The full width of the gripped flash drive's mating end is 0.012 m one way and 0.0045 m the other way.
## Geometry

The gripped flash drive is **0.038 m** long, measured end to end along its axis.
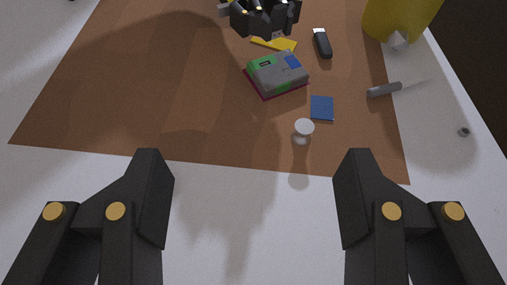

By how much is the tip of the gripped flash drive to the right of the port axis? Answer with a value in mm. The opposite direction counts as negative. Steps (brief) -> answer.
Tip at (275, 37), port at (265, 63)
Gap along the axis ≈ 29.7 mm
Pushed straight in, it lands at (271, 57)
Its miss has a component of 5.3 px right
Scale that way ≈ 0.9 px/mm
Offset = 5.3 / 0.9 = 5.9 mm
Answer: +5.9
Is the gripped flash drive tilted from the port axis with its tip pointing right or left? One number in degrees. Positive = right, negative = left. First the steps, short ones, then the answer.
Tip at (275, 37)
30 mm back along its center line: (279, 13)
If it were straight, that would be at (279, 11)
The difference has a component of 0.4 px left
At about 1.07 px/mm, that's 0.4 / 1.07 = 0.4 mm
Its back end leans asin(0.4 / 30) = 1° that way, so its tip points right
Answer: +1
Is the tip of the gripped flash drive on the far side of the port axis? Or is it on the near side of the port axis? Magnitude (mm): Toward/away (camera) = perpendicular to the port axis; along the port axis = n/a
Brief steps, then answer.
Tip at (275, 37), port at (265, 63)
Gap along the axis ≈ 29.7 mm
Pushed straight in, it lands at (271, 57)
Its miss has a component of 6.7 px to the far side
Scale that way ≈ 0.67 px/mm
Offset = 6.7 / 0.67 = 10.0 mm
Answer: far side, 10.0 mm
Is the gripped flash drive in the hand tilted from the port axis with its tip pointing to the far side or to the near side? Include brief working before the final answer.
If it were straight, the gripped flash drive would be seen about 49° from end-on
It's seen about 44° from end-on
Its back end leans 49 - 44 = 5° to the near side, so its tip points to the far side
Answer: far side
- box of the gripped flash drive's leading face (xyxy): [269, 33, 281, 40]
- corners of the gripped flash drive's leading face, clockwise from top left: (269, 37), (279, 33), (281, 36), (270, 40)
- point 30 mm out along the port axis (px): (268, 42)
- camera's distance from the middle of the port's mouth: 33.2 cm
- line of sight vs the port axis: 44 deg
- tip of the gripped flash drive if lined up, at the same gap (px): (268, 42)
